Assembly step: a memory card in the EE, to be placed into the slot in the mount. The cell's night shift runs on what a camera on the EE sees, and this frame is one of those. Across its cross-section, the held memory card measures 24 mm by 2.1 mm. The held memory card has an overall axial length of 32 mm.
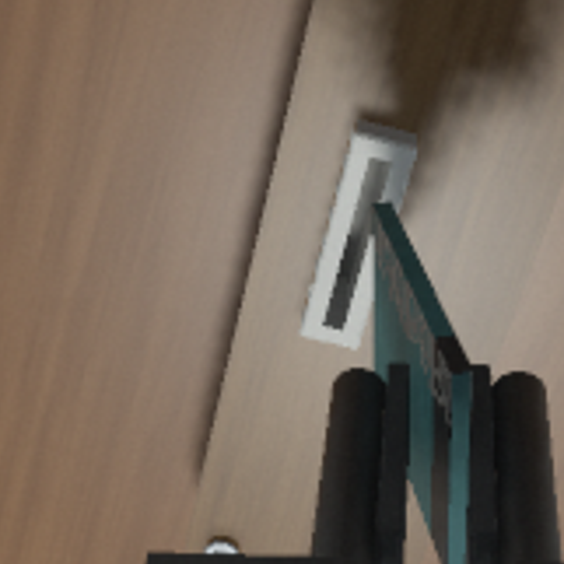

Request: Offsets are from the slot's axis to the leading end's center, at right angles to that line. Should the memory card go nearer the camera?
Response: No

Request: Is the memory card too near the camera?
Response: Yes

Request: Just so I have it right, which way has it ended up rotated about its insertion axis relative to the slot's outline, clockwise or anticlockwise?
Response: Anticlockwise

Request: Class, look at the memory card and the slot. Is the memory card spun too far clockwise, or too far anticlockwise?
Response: anticlockwise

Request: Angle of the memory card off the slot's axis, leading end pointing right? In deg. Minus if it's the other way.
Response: -15

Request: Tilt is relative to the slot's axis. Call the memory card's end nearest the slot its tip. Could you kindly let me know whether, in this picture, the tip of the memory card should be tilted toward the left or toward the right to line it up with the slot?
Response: The tip should be tilted toward the right.

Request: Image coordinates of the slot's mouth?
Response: (355, 247)

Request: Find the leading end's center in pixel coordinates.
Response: (381, 297)

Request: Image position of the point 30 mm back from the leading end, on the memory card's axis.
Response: (453, 465)

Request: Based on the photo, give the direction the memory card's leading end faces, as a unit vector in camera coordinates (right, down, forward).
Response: [-0.23, -0.53, 0.81]

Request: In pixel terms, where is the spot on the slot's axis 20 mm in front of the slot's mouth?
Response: (344, 339)

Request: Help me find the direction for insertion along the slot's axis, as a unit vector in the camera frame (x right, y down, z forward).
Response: [0.04, -0.54, 0.84]

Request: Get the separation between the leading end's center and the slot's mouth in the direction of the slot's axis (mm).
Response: 15 mm

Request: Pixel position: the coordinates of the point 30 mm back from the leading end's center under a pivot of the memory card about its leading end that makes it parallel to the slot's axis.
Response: (366, 469)

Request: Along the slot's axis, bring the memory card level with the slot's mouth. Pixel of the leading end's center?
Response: (387, 230)
